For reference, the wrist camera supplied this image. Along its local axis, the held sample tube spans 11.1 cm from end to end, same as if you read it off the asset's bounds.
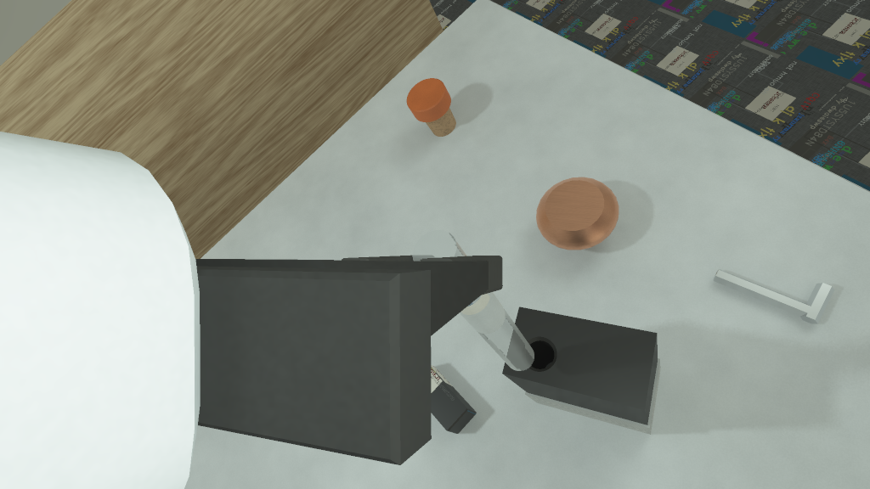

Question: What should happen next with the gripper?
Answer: Swing the held sample tube's back end 2.8° toward the bottom of the picture, pivoting on its leading end. Shift the held sample tube 5.4 mm to the right and 5.7 mm toward the top of the picture. Then push it straight in.
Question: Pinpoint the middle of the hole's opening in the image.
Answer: (539, 353)
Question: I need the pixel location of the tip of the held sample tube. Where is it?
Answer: (520, 356)
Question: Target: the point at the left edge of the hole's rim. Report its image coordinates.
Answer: (525, 355)
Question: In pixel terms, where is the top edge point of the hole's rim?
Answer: (537, 339)
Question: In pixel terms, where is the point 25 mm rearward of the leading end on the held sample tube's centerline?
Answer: (507, 340)
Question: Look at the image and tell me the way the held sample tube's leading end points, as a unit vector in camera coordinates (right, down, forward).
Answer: [0.36, 0.46, 0.81]
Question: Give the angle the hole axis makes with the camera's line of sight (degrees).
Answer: 17.2
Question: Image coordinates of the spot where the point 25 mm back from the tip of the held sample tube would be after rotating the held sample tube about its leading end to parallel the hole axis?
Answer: (506, 343)
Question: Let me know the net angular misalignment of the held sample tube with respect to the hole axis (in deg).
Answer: 2.9
